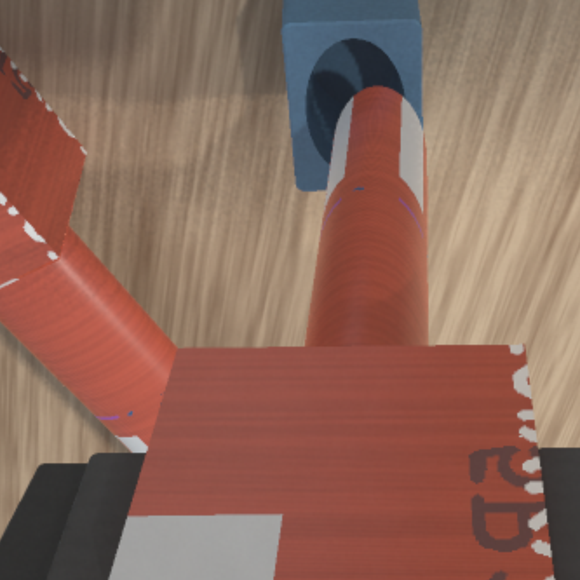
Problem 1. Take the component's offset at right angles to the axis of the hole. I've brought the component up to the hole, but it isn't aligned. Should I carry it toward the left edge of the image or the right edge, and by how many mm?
The left edge, 3 mm

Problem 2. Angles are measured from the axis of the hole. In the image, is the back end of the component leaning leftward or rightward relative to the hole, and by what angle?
Leftward, 4°

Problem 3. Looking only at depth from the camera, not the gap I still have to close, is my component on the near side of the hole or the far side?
It's on the far side.

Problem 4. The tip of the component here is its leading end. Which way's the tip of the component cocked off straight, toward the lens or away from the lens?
Away

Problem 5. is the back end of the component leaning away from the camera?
no

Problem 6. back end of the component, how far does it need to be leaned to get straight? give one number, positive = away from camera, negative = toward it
+7°
